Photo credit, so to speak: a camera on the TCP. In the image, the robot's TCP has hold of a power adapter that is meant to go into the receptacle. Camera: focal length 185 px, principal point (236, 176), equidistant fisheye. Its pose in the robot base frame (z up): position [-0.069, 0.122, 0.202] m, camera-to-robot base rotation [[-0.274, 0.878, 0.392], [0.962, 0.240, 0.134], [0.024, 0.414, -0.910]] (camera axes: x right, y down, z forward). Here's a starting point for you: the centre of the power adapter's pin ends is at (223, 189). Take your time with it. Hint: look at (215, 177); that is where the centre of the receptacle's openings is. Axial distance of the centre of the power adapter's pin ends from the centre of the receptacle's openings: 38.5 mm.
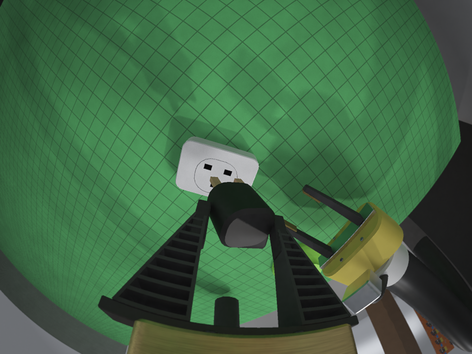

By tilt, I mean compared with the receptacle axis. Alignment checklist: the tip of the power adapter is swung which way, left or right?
left
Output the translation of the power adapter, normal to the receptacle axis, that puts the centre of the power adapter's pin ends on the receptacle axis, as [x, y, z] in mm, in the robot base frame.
[9.0, -7.8, 0.0]
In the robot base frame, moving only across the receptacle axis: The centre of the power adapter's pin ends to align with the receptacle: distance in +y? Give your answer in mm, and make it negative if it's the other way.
-7.8
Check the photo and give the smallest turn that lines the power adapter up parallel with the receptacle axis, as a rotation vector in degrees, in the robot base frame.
[21, 2, 0]
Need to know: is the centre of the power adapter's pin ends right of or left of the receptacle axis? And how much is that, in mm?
Right, 8.8 mm
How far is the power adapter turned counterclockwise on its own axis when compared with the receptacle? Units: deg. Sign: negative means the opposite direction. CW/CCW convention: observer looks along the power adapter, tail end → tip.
3
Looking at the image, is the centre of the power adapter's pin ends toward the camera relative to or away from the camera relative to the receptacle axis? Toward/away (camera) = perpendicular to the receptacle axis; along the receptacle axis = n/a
Toward
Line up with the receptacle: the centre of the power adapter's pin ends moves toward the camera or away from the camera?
Away
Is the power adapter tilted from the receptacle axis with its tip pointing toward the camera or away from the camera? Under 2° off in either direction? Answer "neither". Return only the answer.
neither
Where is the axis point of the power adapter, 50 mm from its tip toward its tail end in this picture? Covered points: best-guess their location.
(246, 225)
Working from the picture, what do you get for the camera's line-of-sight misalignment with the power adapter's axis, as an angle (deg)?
36°
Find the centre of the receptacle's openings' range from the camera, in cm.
20.1 cm
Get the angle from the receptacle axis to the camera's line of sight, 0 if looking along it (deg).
25°
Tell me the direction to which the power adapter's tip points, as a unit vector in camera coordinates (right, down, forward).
[-0.37, -0.44, 0.82]
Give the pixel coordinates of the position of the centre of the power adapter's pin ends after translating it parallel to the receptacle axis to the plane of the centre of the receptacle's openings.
(224, 172)
